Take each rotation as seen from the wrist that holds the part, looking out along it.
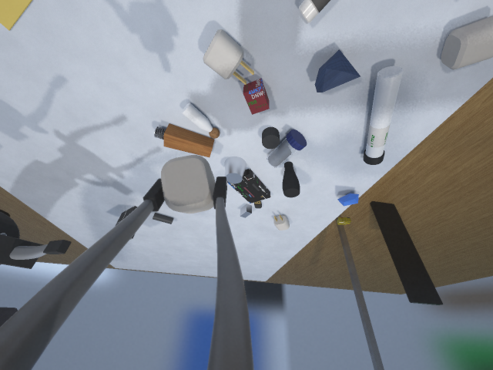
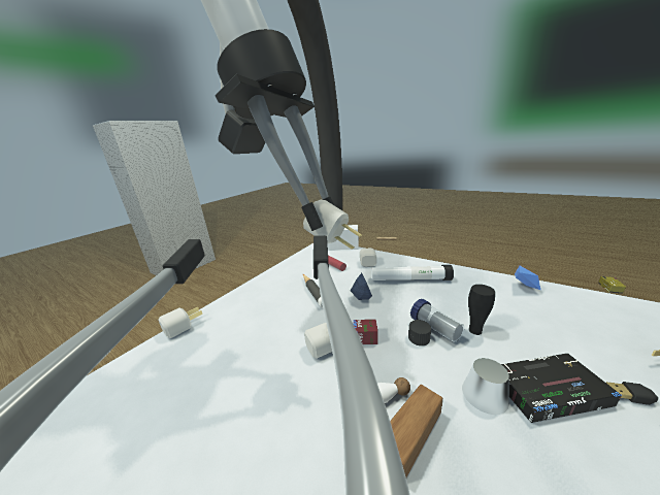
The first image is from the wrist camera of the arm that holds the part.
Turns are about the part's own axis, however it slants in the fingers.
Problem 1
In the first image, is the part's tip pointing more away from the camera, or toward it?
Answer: away
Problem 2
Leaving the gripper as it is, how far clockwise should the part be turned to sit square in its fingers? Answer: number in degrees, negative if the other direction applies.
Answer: +10
